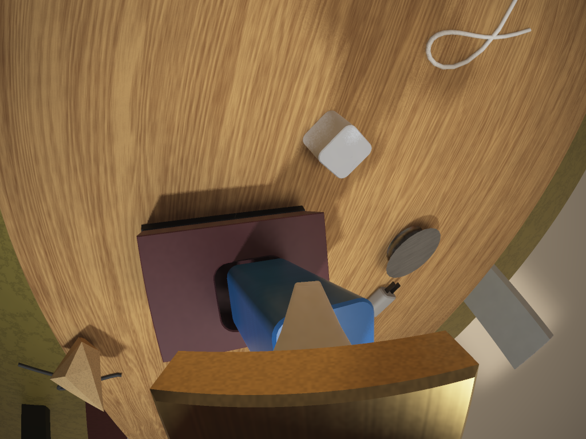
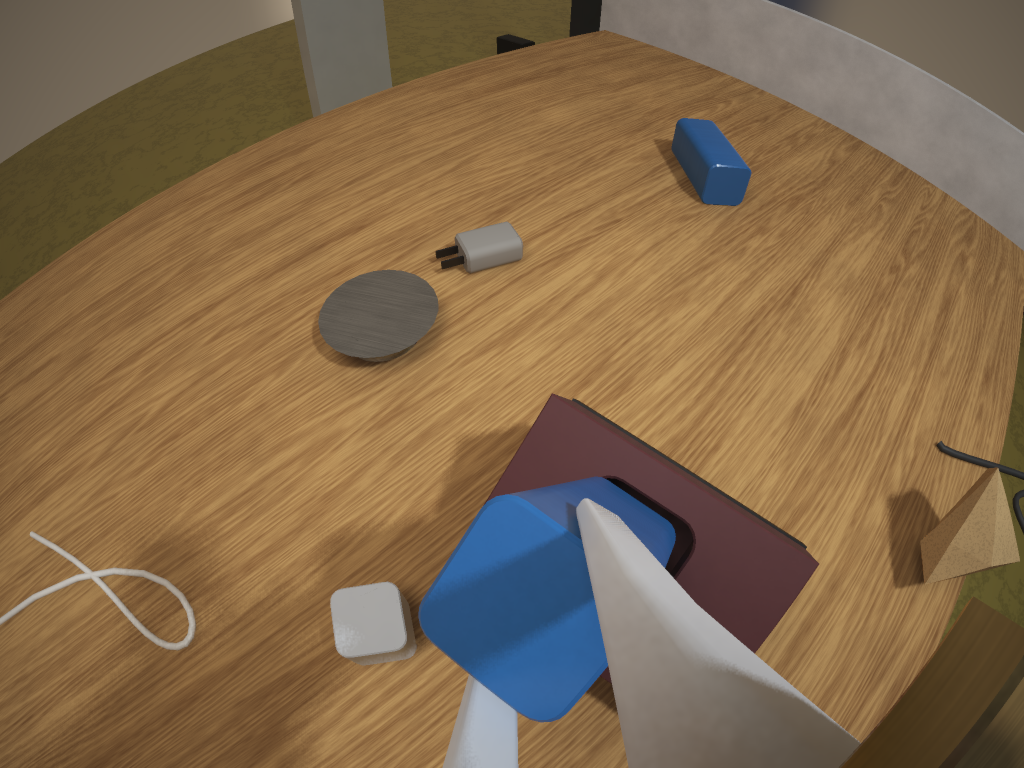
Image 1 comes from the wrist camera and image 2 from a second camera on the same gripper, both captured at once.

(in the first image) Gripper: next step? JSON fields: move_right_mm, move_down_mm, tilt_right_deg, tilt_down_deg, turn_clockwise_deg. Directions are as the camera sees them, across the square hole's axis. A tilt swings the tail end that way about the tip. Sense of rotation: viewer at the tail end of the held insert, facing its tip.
{"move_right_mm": -5.2, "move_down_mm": 0.9, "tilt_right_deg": 0, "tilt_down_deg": 0, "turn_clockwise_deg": -1}
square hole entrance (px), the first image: (253, 294)
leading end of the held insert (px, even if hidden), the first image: (261, 292)
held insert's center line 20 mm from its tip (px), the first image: (270, 302)
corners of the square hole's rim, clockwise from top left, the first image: (212, 265), (283, 254), (289, 319), (224, 333)
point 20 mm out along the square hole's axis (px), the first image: (261, 304)
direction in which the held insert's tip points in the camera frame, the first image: [-0.37, -0.05, 0.93]
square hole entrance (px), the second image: (618, 551)
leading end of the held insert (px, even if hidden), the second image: (606, 545)
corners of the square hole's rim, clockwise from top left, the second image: (601, 468), (703, 534), (633, 631), (538, 565)
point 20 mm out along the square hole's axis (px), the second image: (608, 562)
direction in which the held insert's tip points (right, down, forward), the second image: [0.35, 0.12, 0.93]
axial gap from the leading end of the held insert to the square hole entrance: 1.1 mm
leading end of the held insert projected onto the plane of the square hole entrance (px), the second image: (606, 544)
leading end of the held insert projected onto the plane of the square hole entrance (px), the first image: (261, 292)
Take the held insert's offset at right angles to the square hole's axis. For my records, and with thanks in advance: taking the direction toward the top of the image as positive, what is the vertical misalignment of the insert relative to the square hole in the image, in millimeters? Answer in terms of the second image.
+2.5 mm
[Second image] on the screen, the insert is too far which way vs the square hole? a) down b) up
b
